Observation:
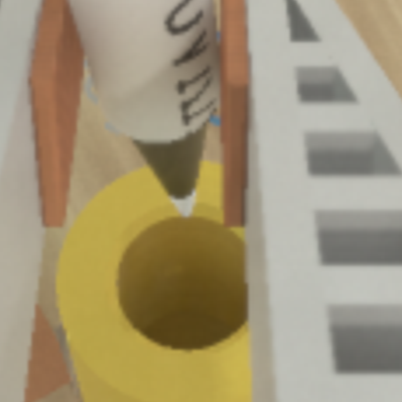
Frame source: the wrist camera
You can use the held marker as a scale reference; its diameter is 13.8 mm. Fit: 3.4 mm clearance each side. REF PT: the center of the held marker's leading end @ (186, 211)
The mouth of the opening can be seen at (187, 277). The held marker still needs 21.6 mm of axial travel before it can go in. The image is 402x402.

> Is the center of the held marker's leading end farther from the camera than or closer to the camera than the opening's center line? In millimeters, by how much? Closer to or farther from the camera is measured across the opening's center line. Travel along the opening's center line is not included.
0.5 mm farther
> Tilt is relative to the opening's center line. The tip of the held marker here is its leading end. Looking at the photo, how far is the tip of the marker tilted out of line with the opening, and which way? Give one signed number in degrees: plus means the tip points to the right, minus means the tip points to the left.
4.7°
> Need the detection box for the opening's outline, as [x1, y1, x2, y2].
[115, 211, 258, 347]
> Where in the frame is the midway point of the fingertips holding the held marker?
(150, 2)
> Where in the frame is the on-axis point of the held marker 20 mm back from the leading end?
(170, 137)
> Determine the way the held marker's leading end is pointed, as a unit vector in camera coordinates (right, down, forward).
[0.08, 0.54, 0.84]
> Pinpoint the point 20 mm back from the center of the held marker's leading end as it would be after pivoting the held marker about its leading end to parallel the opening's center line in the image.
(184, 140)
